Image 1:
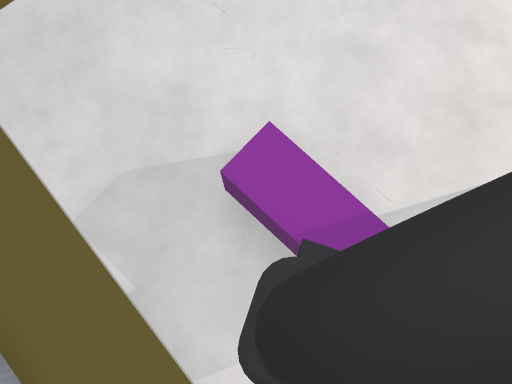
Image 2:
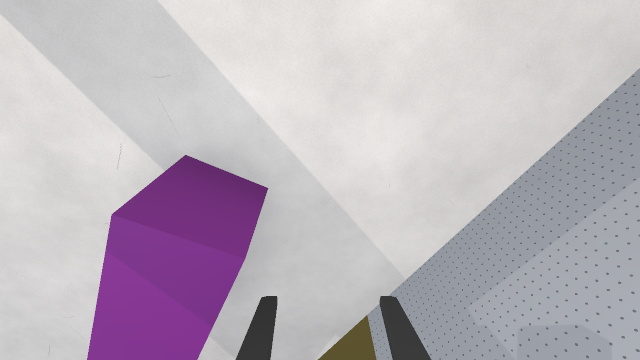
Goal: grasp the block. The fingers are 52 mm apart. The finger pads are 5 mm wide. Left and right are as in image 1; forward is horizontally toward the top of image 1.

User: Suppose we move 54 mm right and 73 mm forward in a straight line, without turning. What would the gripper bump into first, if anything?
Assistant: The block
